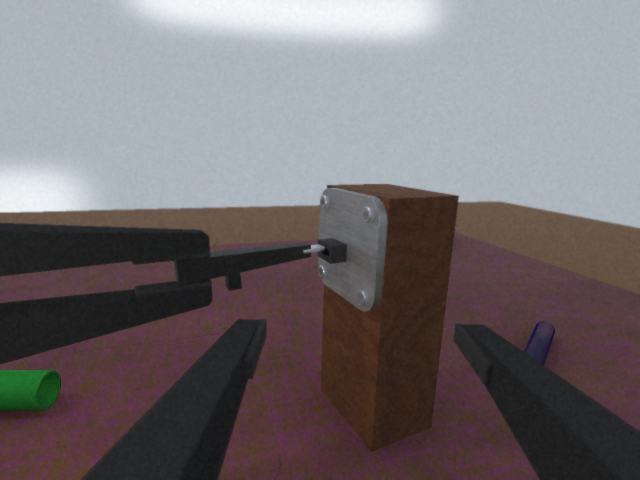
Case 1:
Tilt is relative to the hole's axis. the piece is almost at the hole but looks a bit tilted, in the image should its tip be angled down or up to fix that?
its tip should be angled down.

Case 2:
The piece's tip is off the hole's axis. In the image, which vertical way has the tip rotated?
Up

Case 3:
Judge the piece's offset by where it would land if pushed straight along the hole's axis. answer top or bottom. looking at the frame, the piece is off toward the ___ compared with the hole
top

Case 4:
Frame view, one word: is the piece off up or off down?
up

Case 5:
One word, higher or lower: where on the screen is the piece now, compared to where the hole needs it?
higher
